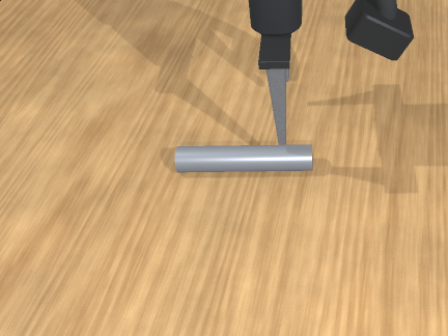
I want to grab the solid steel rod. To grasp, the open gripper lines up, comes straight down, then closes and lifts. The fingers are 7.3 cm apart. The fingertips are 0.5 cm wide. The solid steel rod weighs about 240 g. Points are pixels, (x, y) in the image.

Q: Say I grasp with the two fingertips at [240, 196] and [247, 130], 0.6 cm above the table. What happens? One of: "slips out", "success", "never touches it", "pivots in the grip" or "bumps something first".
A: success
